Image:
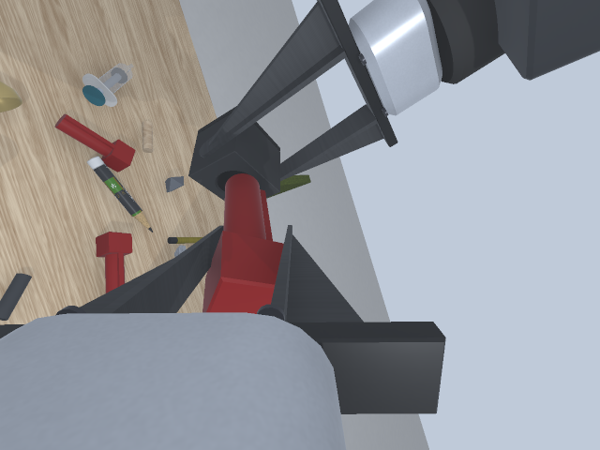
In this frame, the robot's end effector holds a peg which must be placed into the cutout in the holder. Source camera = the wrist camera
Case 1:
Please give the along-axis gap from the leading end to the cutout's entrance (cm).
0.35 cm

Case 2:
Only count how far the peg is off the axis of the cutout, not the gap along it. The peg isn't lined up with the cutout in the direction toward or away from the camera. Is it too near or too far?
Too near

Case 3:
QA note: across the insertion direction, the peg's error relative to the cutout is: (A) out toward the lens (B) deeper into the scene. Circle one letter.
A

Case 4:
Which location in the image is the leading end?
(242, 188)

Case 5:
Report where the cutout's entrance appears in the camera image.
(236, 184)

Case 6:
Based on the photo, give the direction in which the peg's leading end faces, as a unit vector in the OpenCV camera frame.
[-0.17, -0.63, 0.75]

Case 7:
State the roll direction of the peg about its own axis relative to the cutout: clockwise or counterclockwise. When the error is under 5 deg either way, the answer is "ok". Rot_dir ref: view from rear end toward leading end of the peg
counterclockwise

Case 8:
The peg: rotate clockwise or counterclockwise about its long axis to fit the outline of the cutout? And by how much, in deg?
clockwise, 32.0 deg

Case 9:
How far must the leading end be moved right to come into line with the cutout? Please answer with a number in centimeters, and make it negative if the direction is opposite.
-0.38

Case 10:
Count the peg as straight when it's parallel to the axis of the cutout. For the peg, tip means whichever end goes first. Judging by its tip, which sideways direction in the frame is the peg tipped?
Left

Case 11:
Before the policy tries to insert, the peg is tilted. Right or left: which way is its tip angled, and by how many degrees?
Left, 3.7 degrees

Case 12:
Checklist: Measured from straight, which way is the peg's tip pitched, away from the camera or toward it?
The tip is pitched 19.3° away from the camera.

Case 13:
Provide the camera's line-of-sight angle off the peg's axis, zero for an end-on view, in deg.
32.4 deg

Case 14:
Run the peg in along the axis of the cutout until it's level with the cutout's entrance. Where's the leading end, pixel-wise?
(243, 183)
